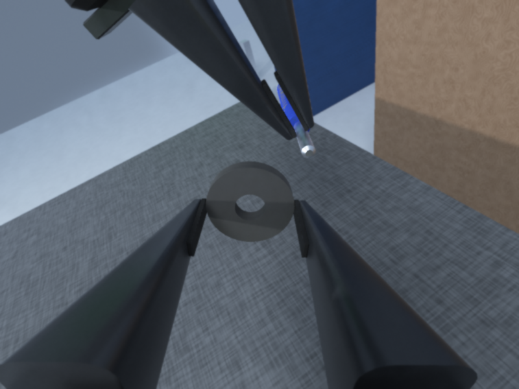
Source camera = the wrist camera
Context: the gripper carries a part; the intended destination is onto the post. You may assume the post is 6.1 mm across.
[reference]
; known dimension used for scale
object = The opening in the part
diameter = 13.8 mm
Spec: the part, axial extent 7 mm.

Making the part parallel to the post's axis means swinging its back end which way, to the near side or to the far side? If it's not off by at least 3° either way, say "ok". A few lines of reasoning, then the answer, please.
If it were straight, the part would be seen about 36° from end-on
It's seen about 32° from end-on
Its back end leans 36 - 32 = 4° to the near side, so its leading end points to the far side
Answer: Far side
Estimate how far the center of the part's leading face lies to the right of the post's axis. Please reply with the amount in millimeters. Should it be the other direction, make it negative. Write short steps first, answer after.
Leading end at (250, 199), post at (309, 153)
Gap along the axis ≈ 3.9 mm
Pushed straight on, it lands at (250, 194)
Its miss has a component of 63.2 px left
Scale that way ≈ 2.2 px/mm
Offset = 63.2 / 2.2 = 28.7 mm
Answer: -28.7
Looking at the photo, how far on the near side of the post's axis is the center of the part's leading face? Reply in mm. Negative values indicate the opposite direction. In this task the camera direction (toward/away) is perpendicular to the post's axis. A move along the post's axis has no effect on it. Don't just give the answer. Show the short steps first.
Leading end at (250, 199), post at (309, 153)
Gap along the axis ≈ 3.9 mm
Pushed straight on, it lands at (250, 194)
Its miss has a component of 33.3 px to the far side
Scale that way ≈ 1.89 px/mm
Offset = 33.3 / 1.89 = 17.6 mm
Answer: -17.6
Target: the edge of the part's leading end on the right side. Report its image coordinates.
(292, 194)
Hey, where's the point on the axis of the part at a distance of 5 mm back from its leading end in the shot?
(250, 205)
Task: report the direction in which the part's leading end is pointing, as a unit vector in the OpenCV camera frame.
[0.00, -0.51, 0.86]
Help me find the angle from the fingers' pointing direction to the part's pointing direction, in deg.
0°
